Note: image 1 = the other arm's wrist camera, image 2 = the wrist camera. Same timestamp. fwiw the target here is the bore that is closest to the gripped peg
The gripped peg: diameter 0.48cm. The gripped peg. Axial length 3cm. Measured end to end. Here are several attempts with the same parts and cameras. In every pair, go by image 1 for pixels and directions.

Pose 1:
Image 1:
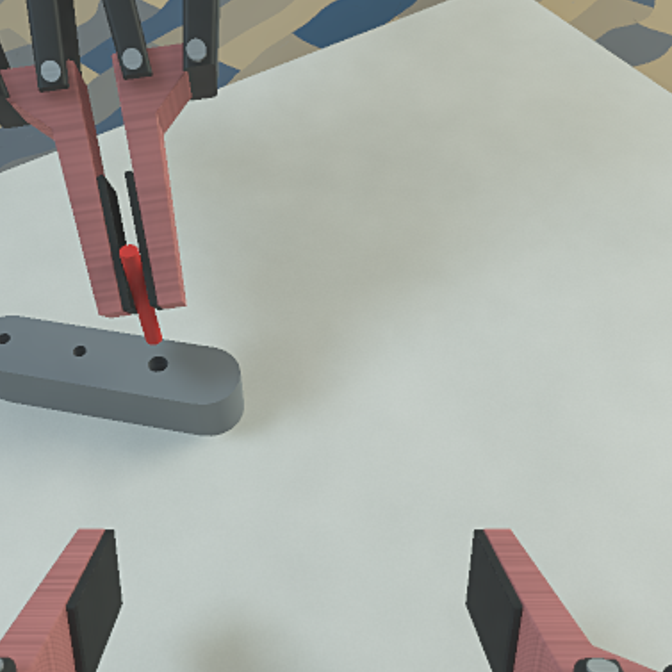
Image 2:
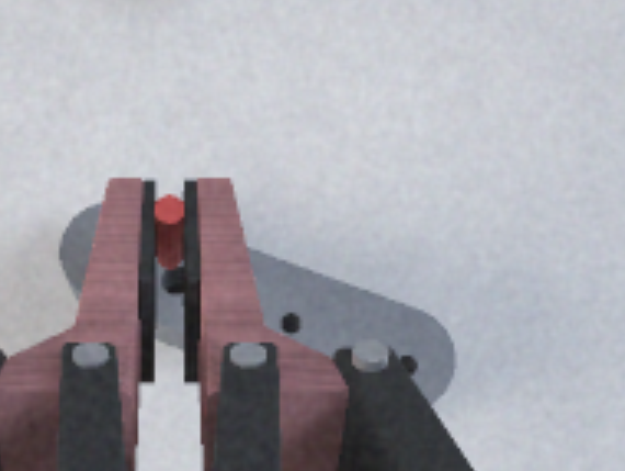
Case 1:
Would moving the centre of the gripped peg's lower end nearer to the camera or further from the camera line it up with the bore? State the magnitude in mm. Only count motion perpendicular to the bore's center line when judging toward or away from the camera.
further, 1 mm
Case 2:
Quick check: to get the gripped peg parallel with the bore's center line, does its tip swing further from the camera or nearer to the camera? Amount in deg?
further, 4°
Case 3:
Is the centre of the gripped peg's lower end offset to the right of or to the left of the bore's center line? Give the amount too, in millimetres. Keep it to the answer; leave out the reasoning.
right, 1 mm
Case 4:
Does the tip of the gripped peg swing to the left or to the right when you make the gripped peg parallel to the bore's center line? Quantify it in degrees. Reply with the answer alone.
left, 1°
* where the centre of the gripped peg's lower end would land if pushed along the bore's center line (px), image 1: (161, 366)
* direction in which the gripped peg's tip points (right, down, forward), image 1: [0.06, 0.53, 0.85]

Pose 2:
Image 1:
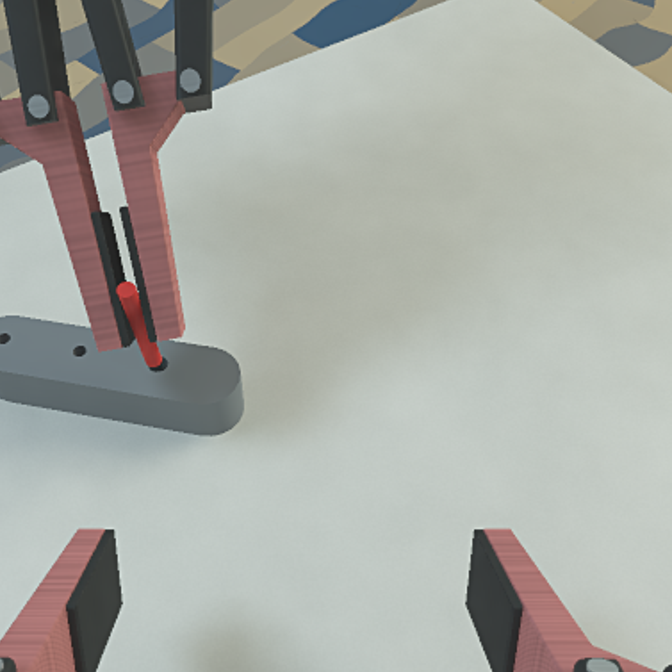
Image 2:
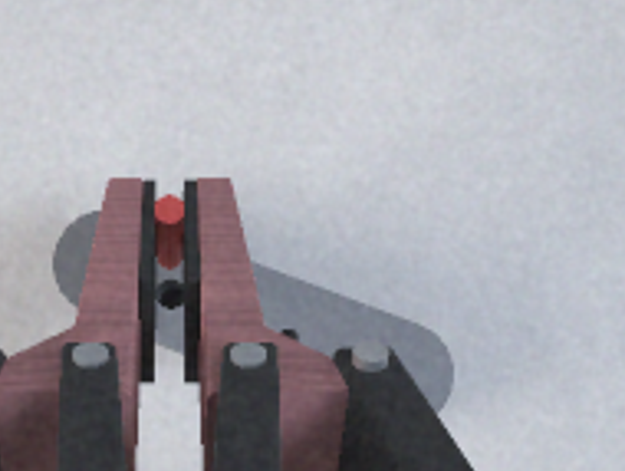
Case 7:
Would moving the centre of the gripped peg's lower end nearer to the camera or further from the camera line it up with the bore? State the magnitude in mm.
further, 6 mm
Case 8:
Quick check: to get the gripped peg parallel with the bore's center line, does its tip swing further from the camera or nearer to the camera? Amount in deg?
nearer, 5°
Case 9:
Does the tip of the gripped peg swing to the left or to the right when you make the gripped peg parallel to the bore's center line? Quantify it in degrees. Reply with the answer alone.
left, 4°
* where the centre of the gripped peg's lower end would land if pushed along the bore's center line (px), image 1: (158, 379)
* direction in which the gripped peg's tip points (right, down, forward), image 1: [0.06, 0.39, 0.92]
